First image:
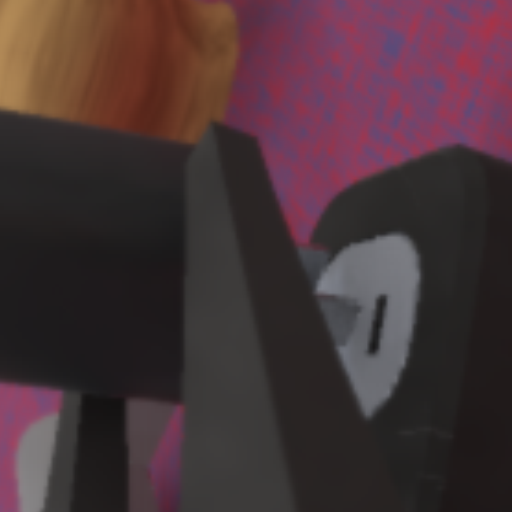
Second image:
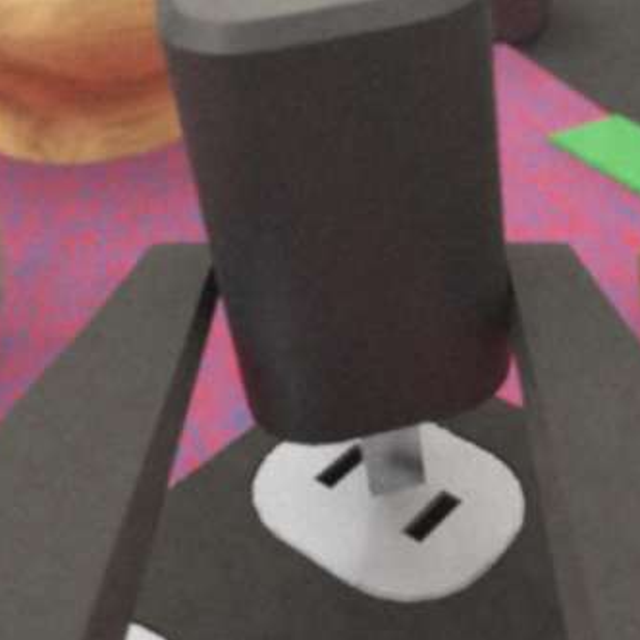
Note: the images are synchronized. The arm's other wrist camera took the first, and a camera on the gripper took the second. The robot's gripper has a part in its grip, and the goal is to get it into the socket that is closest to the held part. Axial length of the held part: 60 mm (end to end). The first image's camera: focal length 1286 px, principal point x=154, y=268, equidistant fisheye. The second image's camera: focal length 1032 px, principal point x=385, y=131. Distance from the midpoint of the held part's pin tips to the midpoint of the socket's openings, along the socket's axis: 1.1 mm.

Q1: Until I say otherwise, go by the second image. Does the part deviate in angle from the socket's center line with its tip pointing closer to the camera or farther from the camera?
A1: Farther

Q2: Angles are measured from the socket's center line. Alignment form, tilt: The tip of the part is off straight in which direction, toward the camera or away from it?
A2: The tip is off straight by 5° away from the camera.

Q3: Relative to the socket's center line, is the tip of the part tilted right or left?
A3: Right

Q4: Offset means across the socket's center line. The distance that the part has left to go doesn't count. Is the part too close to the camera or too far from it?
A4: Too far

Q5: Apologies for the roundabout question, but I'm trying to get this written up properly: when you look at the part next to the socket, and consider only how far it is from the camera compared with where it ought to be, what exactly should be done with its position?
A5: Move it closer to the camera

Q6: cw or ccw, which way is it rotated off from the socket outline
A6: cw

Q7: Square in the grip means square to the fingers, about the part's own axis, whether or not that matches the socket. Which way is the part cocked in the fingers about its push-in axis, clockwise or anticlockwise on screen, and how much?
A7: anticlockwise, 12°

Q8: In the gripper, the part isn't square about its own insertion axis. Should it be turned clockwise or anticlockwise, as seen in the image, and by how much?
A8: clockwise, 12°

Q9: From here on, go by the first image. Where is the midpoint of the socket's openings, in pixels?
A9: x=353, y=329

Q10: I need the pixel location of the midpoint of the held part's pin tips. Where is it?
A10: x=338, y=295

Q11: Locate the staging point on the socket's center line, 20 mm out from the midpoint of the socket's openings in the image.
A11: x=209, y=289

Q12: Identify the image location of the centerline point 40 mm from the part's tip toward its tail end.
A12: x=38, y=249

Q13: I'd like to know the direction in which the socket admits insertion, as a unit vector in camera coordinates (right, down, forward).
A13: [0.92, 0.25, 0.29]

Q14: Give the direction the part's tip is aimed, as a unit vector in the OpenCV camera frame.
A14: [0.94, 0.14, 0.31]

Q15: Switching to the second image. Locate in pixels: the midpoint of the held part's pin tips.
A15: x=385, y=445

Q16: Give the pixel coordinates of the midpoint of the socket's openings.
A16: x=386, y=489

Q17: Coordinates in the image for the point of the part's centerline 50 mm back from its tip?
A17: x=326, y=60

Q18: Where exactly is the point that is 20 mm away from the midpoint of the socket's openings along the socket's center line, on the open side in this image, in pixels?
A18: x=378, y=342

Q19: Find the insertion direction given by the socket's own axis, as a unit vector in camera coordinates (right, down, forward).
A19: [0.04, 0.91, 0.42]

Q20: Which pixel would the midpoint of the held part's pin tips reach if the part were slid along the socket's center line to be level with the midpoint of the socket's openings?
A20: x=385, y=452

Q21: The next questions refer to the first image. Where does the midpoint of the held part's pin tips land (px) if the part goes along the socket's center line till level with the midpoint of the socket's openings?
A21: x=345, y=297

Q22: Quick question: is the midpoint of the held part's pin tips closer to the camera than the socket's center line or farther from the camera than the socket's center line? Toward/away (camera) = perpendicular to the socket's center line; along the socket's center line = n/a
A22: Farther

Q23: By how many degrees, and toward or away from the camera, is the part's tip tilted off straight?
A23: 2 degrees, away from the camera.

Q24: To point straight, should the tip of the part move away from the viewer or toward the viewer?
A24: toward
